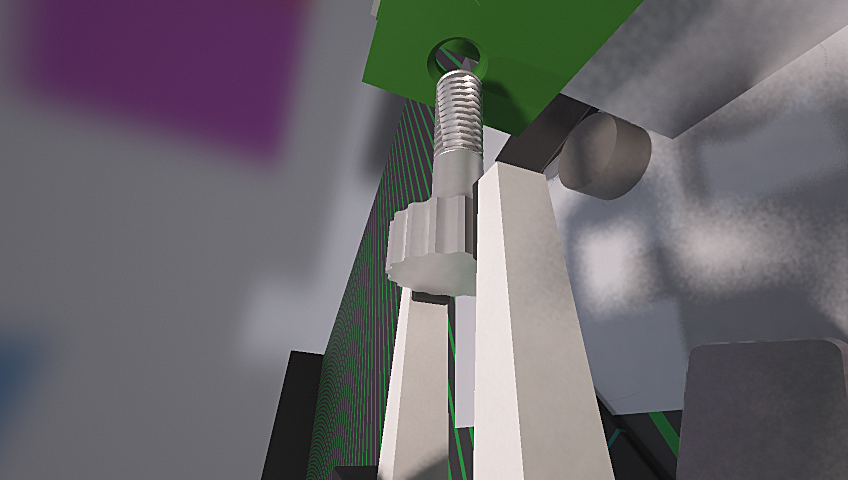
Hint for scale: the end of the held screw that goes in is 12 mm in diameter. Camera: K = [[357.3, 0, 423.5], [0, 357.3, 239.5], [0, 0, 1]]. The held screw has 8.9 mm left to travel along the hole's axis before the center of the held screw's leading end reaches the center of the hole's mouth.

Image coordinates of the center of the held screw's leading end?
(459, 87)
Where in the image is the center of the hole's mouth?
(457, 65)
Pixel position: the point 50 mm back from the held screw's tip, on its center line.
(456, 270)
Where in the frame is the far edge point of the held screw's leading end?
(458, 103)
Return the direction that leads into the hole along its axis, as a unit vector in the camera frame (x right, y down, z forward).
[0.08, -0.90, 0.43]
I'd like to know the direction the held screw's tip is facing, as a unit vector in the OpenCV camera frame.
[0.05, -0.92, 0.40]
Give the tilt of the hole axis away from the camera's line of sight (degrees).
38.1°
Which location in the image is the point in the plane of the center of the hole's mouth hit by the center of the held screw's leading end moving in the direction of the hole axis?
(460, 63)
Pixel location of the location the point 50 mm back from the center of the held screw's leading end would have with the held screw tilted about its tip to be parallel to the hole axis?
(448, 266)
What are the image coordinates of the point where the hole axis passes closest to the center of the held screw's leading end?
(455, 89)
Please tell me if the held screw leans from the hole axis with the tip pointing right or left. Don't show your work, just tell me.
left
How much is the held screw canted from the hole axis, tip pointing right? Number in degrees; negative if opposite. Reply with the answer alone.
-1.9
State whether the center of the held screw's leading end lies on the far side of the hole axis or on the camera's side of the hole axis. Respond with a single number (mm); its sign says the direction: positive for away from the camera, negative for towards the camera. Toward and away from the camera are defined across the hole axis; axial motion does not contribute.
-0.6
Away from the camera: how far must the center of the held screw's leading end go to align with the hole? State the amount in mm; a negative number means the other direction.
0.6
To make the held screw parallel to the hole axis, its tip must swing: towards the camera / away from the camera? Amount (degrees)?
away, 2.3°
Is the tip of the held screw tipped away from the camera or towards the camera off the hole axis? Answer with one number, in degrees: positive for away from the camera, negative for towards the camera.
-2.3
